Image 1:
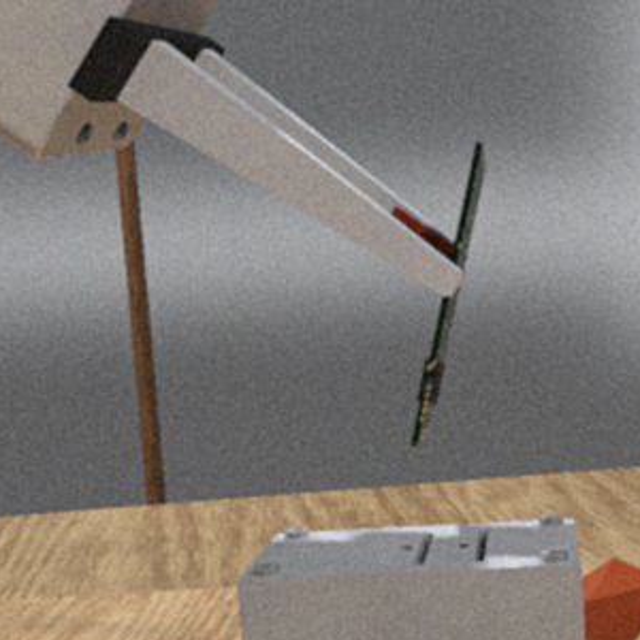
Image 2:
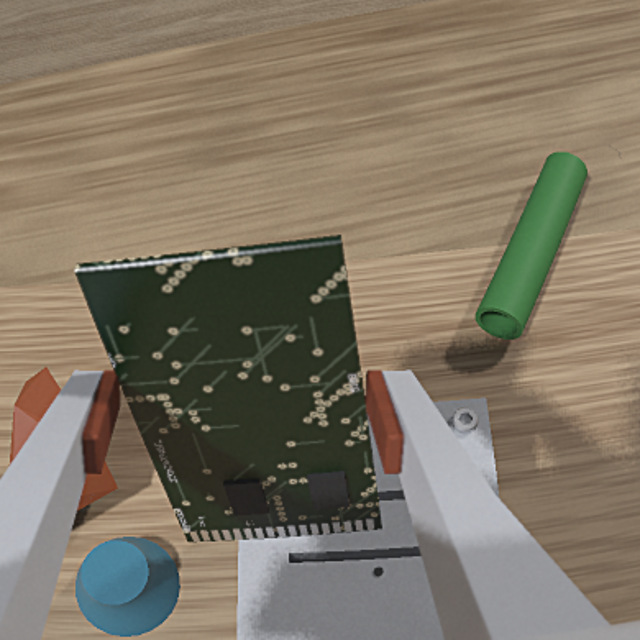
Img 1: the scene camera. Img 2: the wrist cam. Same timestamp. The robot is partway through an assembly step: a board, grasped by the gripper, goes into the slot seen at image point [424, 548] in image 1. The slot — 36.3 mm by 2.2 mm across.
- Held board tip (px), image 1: [418, 444]
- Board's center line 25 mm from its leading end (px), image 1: [441, 339]
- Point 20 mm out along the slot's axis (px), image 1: [418, 459]
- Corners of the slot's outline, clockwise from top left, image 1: [424, 533], [433, 533], [423, 563], [413, 564]
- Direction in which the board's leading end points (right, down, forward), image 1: [-0.21, 0.97, 0.07]
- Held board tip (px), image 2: [283, 534]
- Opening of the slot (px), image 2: [377, 554]
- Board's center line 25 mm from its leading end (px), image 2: [260, 454]
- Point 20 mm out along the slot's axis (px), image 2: [382, 526]
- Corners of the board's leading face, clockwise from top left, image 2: [188, 535], [381, 522], [382, 529], [188, 542]
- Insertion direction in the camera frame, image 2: [0.09, 0.67, 0.73]
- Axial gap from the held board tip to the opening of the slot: 21 mm
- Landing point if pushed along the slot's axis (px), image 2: [289, 563]
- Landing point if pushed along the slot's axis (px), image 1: [424, 534]
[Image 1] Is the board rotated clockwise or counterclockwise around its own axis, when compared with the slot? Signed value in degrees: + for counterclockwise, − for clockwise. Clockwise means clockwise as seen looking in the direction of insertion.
0
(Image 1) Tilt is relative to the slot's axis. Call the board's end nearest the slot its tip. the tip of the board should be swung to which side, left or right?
right
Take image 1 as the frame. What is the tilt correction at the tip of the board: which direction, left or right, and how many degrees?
Right, 16°
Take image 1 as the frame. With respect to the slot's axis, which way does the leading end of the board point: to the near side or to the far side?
Near side
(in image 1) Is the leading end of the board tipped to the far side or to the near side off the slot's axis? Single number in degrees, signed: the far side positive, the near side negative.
-5
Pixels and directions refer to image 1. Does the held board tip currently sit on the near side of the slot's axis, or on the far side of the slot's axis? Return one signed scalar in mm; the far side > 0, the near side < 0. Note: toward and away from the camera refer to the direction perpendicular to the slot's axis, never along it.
18
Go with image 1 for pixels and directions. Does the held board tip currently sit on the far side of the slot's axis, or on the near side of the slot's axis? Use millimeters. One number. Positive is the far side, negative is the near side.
18
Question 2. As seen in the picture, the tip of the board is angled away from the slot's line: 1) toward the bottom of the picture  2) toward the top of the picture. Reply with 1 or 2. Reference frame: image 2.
1
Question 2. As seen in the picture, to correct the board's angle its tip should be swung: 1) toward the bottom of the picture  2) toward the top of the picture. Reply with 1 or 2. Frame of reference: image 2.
2
